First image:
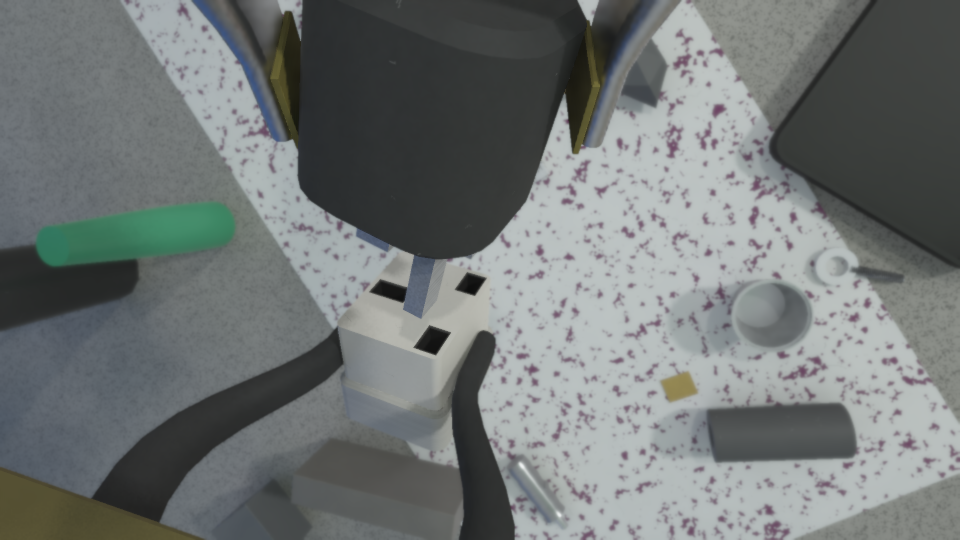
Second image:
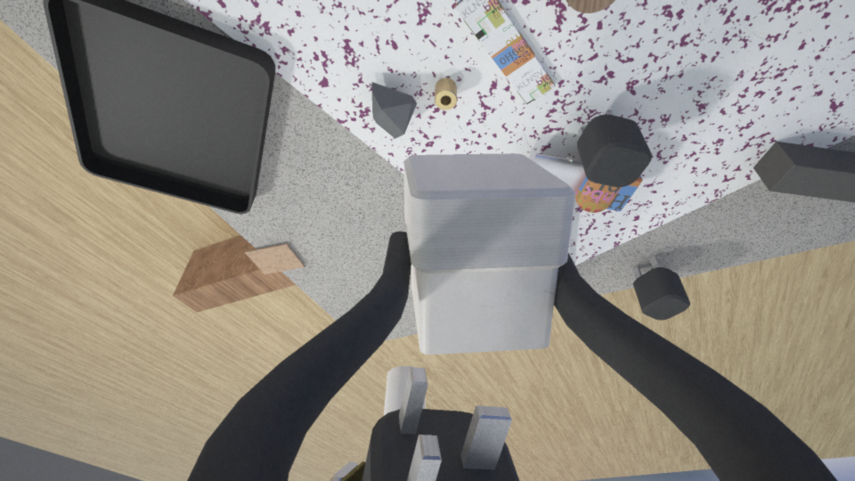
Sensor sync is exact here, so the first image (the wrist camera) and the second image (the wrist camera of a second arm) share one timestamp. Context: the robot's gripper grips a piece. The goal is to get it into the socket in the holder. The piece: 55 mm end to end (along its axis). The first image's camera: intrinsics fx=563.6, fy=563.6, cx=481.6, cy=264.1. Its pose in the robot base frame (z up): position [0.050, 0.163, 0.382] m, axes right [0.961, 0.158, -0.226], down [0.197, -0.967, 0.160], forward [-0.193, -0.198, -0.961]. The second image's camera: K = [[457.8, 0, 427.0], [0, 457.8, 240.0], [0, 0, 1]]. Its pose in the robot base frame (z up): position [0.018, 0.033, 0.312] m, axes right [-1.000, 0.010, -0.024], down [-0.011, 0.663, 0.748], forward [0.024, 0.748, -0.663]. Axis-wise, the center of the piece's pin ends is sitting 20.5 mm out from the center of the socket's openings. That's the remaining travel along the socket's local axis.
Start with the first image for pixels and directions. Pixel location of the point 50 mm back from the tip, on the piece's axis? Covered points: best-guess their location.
(453, 15)
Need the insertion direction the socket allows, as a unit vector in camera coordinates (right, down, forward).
[-0.04, 0.79, 0.61]
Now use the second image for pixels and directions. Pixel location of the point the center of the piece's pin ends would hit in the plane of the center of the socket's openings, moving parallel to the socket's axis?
(466, 333)
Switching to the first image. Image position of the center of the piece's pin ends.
(406, 256)
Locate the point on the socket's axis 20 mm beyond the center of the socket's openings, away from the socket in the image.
(415, 232)
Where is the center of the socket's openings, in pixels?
(417, 299)
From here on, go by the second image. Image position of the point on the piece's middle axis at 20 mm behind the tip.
(445, 470)
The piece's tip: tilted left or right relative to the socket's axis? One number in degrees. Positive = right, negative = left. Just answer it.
11
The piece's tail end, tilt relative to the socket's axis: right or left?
Left
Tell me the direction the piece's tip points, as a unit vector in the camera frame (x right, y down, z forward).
[0.20, -0.91, -0.37]
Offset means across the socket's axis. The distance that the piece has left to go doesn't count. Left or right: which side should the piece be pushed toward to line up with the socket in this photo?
right
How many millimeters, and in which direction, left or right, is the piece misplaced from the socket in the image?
1 mm, left
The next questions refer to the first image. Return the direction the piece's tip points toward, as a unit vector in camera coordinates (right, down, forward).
[-0.23, 0.74, 0.63]
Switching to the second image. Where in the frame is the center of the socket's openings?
(472, 311)
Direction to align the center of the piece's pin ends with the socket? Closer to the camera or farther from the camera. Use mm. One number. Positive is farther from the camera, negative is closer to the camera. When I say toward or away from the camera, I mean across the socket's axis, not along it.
10
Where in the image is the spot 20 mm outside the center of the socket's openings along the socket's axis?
(469, 380)
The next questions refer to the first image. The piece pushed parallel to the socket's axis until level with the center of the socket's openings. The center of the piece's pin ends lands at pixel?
(410, 326)
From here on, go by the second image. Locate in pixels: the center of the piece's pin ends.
(463, 409)
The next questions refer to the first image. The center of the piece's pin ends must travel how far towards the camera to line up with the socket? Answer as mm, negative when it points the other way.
-10
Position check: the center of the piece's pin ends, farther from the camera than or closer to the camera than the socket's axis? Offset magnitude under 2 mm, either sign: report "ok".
Closer
